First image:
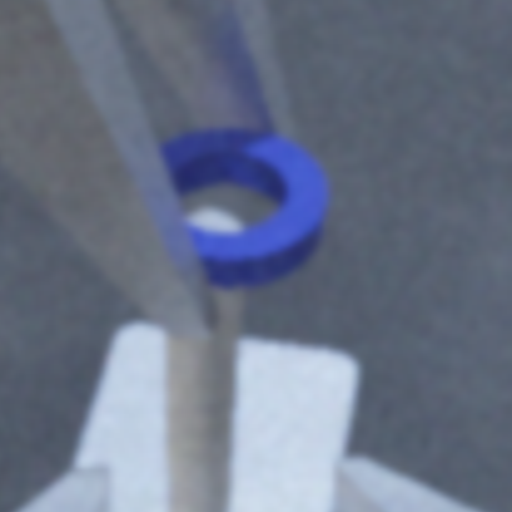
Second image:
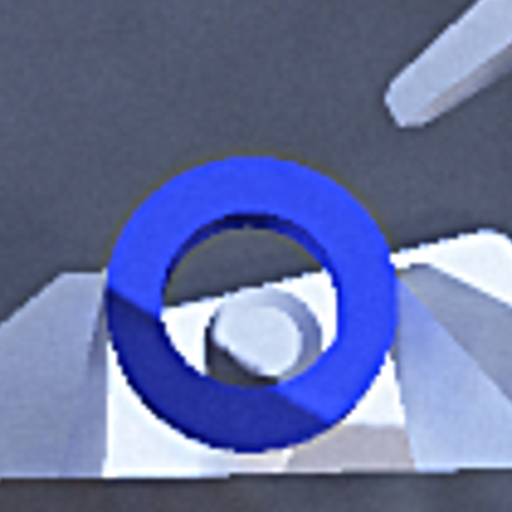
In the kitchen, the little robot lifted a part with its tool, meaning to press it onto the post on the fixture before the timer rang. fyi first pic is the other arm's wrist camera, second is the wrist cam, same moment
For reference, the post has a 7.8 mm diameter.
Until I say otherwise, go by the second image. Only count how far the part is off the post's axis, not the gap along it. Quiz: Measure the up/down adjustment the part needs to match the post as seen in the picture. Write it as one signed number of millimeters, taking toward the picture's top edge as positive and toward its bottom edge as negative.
-1.8 mm

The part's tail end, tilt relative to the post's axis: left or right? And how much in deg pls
0°

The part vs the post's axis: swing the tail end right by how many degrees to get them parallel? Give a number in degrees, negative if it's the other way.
0
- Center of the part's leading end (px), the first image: (226, 224)
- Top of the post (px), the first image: (204, 225)
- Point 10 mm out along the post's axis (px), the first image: (205, 141)
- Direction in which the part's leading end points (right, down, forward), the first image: [0.02, 0.62, 0.78]
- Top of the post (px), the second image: (264, 341)
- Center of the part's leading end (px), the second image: (249, 312)
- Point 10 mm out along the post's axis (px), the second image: (271, 309)
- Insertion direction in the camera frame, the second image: [0.03, 0.22, 0.97]
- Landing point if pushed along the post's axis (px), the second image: (249, 312)
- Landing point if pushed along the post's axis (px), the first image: (226, 225)
